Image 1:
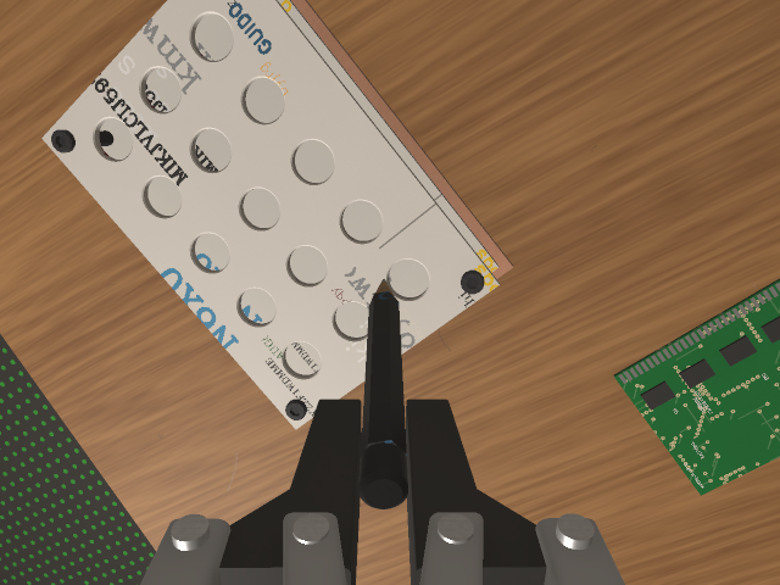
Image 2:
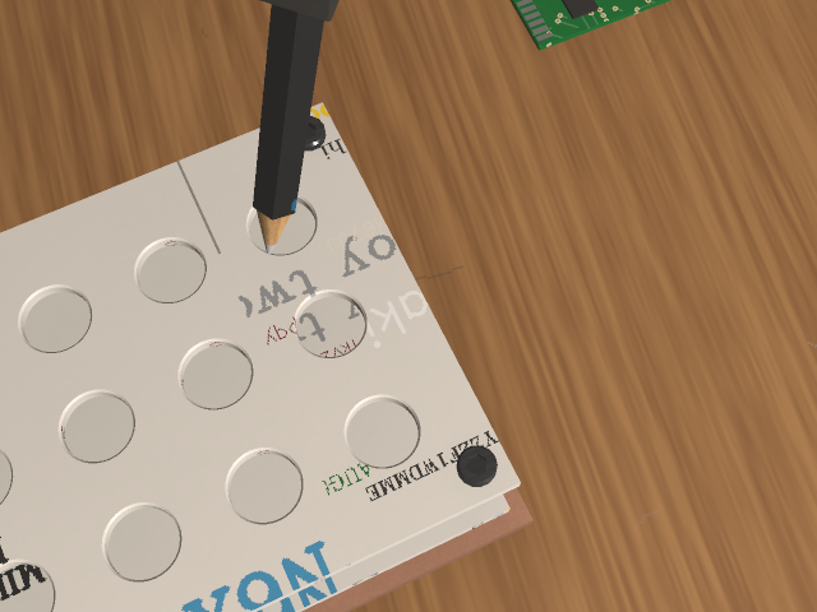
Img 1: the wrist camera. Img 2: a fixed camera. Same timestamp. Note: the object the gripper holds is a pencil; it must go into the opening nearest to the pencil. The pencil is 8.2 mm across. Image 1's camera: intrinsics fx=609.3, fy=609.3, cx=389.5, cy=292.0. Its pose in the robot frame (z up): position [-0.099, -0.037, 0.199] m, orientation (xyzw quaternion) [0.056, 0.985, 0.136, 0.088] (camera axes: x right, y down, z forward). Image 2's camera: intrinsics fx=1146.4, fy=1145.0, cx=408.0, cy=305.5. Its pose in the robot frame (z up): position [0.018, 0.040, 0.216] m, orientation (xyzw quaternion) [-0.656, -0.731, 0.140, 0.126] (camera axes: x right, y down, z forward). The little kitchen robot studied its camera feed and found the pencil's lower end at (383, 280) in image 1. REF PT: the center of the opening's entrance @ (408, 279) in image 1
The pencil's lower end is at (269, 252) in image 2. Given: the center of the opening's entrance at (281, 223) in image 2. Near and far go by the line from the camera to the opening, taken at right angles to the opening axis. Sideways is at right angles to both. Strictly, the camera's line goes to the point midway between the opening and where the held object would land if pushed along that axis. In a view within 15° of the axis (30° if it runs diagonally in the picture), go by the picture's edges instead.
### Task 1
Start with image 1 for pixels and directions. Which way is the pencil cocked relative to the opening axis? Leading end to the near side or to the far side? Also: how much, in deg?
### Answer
Near side, 2.1°

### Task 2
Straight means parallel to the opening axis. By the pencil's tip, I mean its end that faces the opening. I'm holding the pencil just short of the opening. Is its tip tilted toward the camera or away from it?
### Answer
Toward the camera.

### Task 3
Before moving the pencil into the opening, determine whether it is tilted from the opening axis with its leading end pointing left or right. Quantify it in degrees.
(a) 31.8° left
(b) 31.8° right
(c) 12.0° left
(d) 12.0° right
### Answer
c
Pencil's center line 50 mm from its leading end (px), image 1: (383, 368)
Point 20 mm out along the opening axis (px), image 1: (398, 299)
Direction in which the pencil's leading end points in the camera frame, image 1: [-0.01, -0.41, 0.91]
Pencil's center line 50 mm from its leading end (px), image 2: (291, 68)
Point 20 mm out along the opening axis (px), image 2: (269, 170)
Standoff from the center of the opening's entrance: 2 mm
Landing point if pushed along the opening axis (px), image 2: (270, 256)
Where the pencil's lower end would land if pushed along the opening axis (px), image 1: (384, 278)

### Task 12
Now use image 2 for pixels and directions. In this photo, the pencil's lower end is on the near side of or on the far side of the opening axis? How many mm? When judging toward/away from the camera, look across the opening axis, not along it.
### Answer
Near side, 6 mm

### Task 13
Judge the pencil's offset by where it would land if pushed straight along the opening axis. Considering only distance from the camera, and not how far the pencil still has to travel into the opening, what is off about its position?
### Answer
It is too close to the camera
